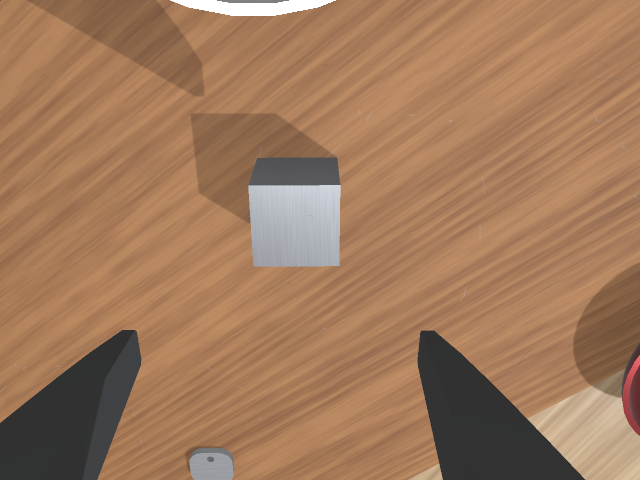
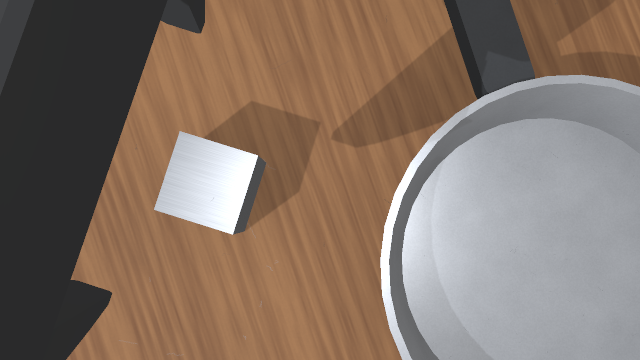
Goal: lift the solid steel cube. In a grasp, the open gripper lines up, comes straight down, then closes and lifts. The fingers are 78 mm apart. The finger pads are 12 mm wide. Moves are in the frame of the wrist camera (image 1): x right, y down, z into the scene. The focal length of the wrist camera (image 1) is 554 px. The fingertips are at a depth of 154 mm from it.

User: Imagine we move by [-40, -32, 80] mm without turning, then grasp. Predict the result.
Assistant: A finger hits the solid steel cube on the way in.

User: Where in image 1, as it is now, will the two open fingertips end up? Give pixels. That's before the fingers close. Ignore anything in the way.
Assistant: [106, 233] and [291, 234]
